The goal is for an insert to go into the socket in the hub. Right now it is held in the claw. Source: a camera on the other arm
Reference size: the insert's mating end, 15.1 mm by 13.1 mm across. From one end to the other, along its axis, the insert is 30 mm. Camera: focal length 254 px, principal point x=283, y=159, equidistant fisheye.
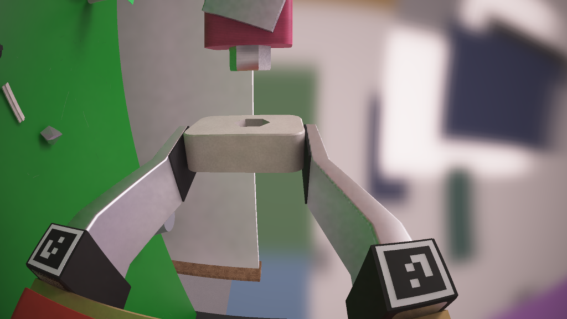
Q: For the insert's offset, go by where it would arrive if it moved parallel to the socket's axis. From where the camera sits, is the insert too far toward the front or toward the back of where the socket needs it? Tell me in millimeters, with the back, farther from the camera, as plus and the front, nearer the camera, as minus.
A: -16.4 mm
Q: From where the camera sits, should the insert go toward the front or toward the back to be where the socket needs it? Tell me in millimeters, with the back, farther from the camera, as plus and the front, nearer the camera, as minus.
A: +16.4 mm
